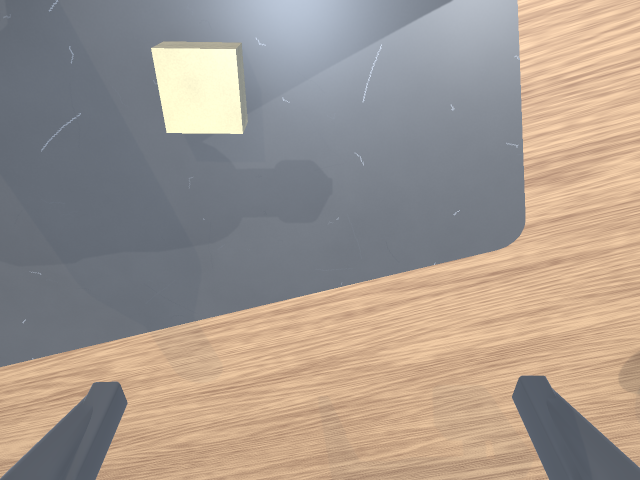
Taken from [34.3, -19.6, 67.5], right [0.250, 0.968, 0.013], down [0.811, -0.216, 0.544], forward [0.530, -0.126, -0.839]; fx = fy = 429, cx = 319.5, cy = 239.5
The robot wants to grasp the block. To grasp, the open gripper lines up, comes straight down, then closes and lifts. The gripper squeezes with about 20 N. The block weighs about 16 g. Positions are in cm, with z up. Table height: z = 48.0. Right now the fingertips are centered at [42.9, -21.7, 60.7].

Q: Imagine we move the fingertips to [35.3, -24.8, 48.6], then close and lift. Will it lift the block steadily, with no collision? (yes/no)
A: no

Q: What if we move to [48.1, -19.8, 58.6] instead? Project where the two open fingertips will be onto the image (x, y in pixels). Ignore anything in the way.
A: [270, 425] and [549, 421]

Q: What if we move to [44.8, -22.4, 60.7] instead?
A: [135, 438] and [489, 432]

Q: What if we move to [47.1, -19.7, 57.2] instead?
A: [267, 374] and [533, 370]

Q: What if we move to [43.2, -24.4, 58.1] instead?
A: [78, 343] and [390, 339]
